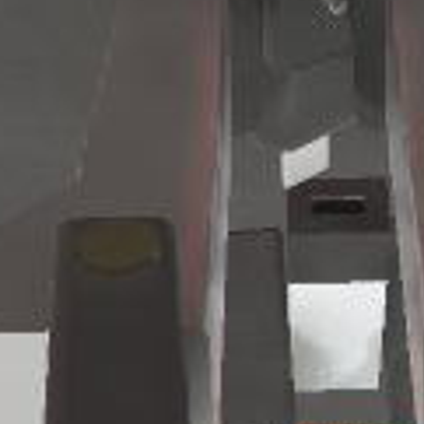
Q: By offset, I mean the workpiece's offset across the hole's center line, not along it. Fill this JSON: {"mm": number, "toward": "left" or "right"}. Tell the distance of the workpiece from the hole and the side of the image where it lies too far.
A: {"mm": 3.4, "toward": "left"}

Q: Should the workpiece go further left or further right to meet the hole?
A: right

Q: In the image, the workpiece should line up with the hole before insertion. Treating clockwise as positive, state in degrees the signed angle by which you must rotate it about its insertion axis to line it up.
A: +28°

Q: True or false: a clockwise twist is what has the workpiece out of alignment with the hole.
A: False
